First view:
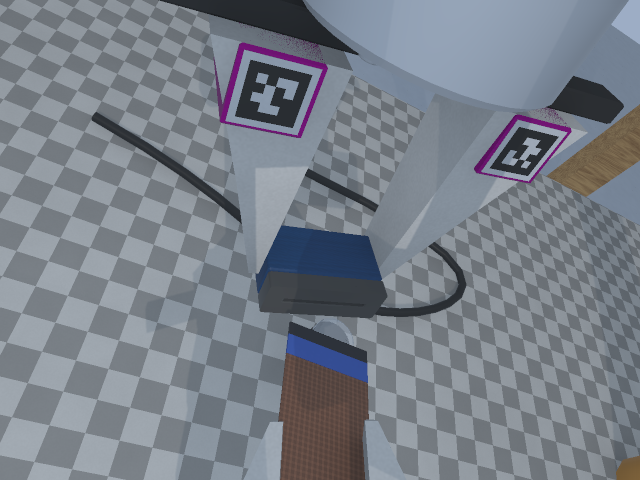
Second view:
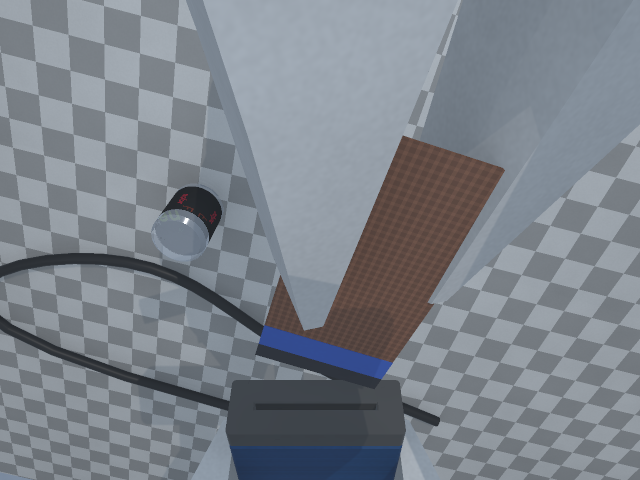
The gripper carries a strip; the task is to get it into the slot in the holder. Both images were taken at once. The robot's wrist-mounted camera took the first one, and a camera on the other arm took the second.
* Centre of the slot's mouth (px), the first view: [325, 303]
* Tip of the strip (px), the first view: [329, 337]
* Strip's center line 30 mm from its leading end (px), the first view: [325, 443]
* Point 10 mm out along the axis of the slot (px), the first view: [331, 334]
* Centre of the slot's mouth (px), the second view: [315, 406]
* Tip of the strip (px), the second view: [315, 370]
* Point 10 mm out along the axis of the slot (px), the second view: [315, 379]
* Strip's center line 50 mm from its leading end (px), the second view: [416, 170]
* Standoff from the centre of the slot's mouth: 9.7 mm
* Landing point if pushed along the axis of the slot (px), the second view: [315, 397]
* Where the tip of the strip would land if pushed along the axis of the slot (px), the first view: [322, 307]
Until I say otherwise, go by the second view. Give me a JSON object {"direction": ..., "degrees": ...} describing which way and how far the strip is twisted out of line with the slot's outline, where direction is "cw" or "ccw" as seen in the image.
{"direction": "cw", "degrees": 9.3}
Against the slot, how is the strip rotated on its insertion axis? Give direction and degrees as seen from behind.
Clockwise 9.3°
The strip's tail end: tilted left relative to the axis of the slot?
No
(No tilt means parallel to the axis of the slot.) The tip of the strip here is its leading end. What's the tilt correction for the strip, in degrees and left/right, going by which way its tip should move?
14.5° right
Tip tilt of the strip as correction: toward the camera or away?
As correction, the tip should be tilted 3.5° toward the camera.
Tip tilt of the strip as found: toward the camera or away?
As found, the tip is tilted 3.5° away from the camera.
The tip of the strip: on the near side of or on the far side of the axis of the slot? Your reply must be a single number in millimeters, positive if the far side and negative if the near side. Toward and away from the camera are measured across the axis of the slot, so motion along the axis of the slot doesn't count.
2.0
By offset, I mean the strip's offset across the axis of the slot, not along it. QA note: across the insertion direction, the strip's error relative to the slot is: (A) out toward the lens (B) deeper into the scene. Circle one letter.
B
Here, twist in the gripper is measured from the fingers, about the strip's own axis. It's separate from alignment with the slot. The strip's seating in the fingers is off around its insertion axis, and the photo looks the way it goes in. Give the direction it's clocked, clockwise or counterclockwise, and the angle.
clockwise, 30.5°
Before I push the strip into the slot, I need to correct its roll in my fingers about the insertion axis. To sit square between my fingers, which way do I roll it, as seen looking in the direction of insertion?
Counterclockwise
